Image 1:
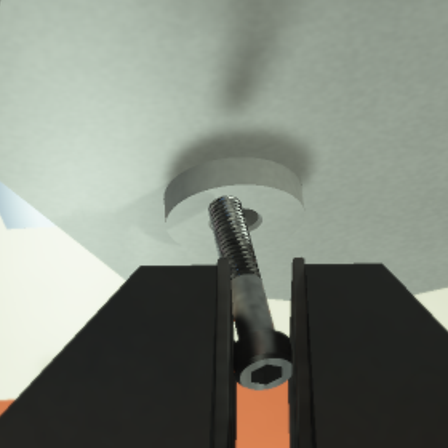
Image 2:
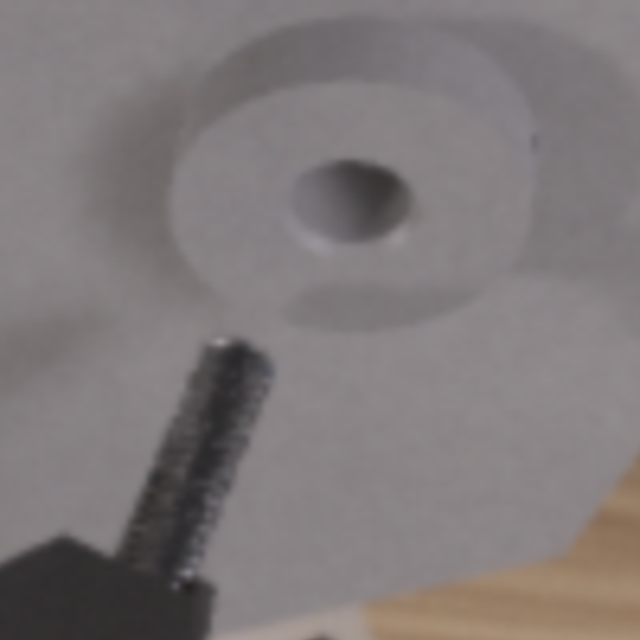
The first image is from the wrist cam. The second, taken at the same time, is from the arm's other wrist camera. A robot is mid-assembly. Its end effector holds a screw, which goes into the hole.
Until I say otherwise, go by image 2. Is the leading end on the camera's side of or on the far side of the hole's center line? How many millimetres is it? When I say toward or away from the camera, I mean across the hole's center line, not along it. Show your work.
Image 2: leading end at (239, 359), hole at (350, 210)
Image 1: leading end at (224, 207), hole at (235, 221)
Let g be the gap along the axis, d the offset away from image 2's camera, and s the offset to the right in image 2
s ≈ -3.3 mm
In image 2 it looks 5.1 mm out along the axis: 0.78 g + 0.63 d + 0.01 s = 5.1
In image 1 it looks -1.3 mm out along the axis: 0.87 g - 0.39 d + 0.3 s = -1.3
Solving: g = 2.1 mm, d = 5.5 mm
=> 5.5 mm to the far side
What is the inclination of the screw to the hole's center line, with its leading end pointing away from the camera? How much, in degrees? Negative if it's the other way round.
-8
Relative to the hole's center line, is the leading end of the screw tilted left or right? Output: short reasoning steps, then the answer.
Leading end at (239, 359)
10 mm back along its center line: (125, 638)
If it were straight, that would be at (199, 628)
The difference has a component of 73.3 px left
At about 30.25 px/mm, that's 73.3 / 30.25 = 2.4 mm
Its rear end leans asin(2.4 / 10) = 14° that way, so its leading end points right
=> right
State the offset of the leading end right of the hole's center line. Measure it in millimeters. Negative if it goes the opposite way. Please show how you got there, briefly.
Leading end at (239, 359), hole at (350, 210)
Gap along the axis ≈ 2.0 mm
Pushed straight in, it lands at (247, 309)
Its miss has a component of 89.8 px left
Scale that way ≈ 27.59 px/mm
Offset = 89.8 / 27.59 = 3.3 mm
=> -3.3
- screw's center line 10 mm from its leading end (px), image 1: (246, 295)
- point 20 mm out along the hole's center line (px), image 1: (255, 428)
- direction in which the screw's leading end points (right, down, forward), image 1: [-0.20, -0.78, 0.60]
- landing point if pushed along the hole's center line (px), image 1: (222, 186)
